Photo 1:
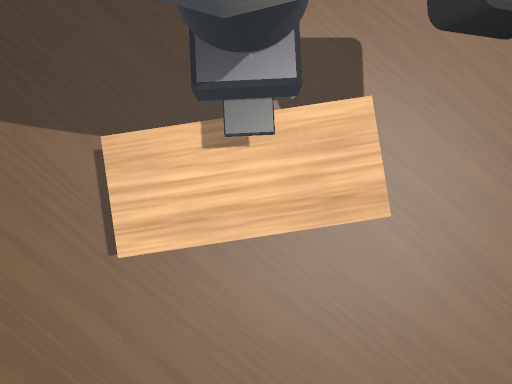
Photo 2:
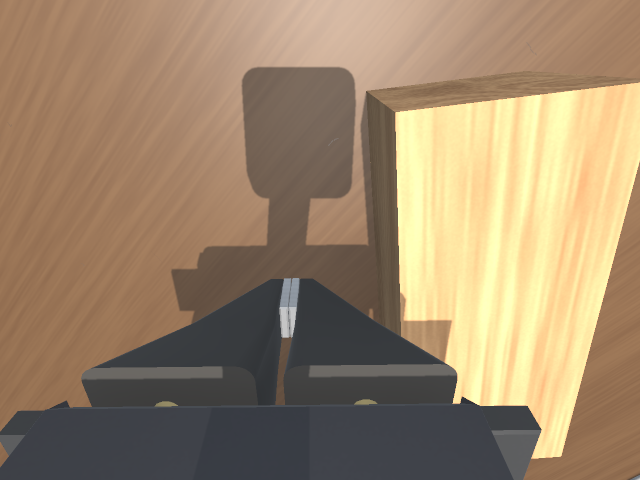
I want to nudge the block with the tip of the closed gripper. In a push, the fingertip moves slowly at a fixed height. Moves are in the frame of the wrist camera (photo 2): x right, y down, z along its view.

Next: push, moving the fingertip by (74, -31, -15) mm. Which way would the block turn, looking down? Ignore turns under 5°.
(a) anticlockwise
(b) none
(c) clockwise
c

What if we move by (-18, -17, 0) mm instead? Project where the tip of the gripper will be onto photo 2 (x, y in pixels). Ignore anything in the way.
(239, 241)

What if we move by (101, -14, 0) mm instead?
(599, 250)
